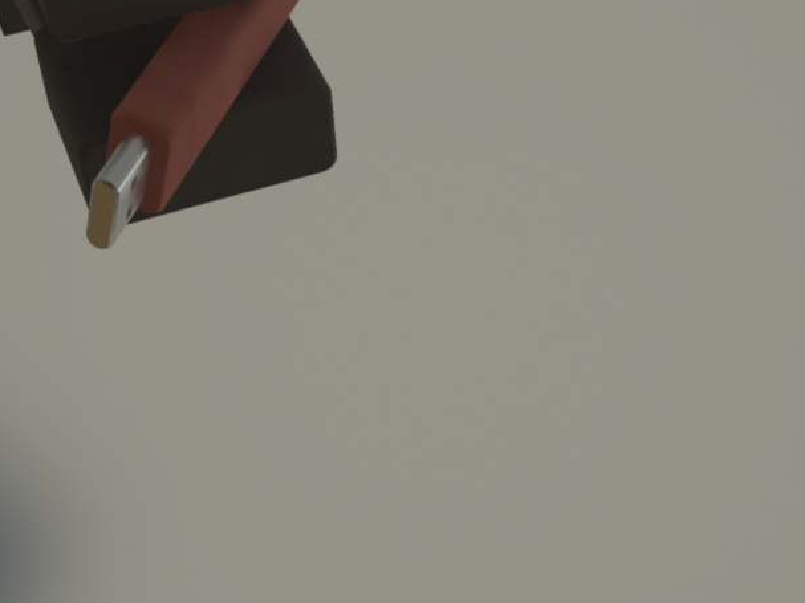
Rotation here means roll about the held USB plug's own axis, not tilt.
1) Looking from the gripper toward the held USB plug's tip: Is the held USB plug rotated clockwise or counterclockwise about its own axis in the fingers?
counterclockwise
